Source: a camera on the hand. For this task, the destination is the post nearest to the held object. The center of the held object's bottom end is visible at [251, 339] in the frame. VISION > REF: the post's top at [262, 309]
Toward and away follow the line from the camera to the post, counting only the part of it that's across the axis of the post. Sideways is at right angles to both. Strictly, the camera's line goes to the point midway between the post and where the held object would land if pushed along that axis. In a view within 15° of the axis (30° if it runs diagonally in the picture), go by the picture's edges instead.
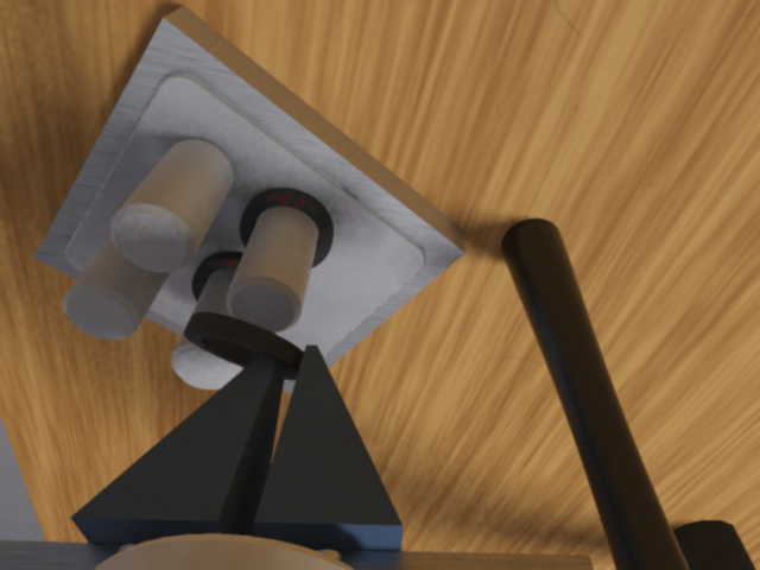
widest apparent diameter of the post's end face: 65 px
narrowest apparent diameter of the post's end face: 46 px
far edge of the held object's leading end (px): [251, 351]
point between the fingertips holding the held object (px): [296, 353]
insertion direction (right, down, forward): [0.02, -0.61, 0.79]
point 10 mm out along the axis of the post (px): [256, 331]
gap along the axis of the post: 15.3 mm
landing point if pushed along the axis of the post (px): [262, 305]
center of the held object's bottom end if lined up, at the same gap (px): [252, 343]
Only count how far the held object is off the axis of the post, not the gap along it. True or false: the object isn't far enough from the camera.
True
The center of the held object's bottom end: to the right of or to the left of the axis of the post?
left
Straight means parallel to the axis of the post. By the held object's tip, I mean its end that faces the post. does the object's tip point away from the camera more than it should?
no
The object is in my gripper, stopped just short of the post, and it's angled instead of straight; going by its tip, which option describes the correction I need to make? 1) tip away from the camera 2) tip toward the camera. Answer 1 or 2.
1
